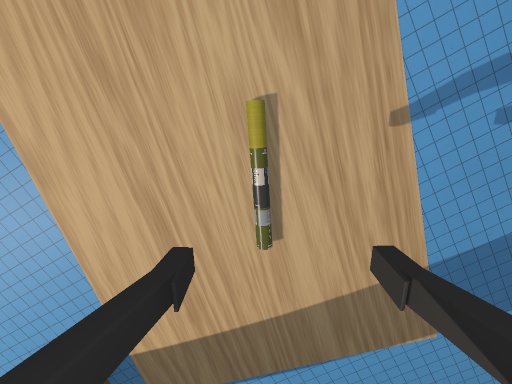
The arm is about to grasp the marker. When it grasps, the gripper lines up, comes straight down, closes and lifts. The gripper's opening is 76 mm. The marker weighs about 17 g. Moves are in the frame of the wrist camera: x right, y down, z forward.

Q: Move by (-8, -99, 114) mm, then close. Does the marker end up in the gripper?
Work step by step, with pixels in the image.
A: Open fingertips: (217, 112) and (303, 111)
Their height above the table: 6 mm
Way in: clear.
The fingers overlap it by 10 mm from their tips.
Width at the pads: 16 mm
Once gripped, the pads press on it head-on.
Weight: about 17 g
Center of mass: (260, 178), 60 mm horizontally from the middle of where it's gripped
The pads can hold that.
Answer: Yes
